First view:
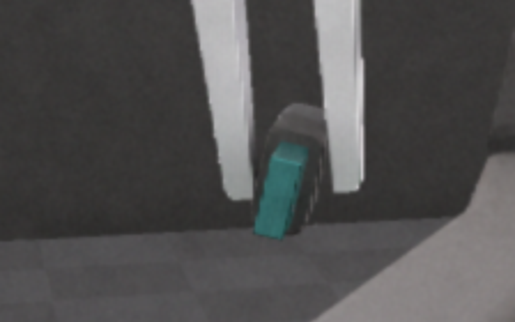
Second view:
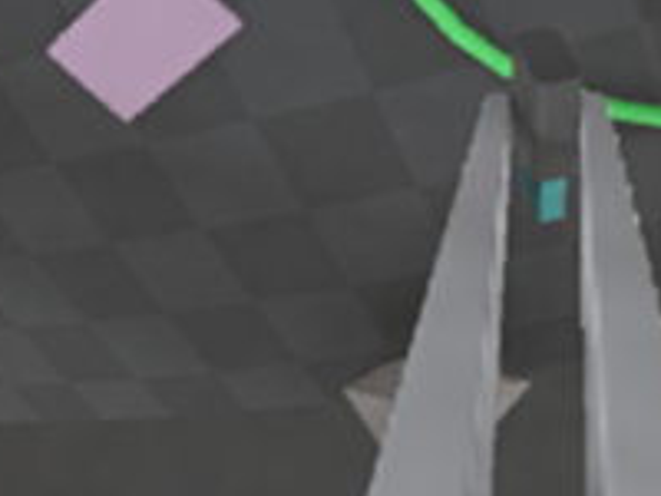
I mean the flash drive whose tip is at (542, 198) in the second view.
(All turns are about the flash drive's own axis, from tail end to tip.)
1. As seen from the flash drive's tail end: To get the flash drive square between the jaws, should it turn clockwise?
Yes
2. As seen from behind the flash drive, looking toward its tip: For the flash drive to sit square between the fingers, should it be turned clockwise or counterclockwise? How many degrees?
Clockwise, 19 degrees
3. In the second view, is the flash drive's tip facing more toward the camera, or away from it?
Away
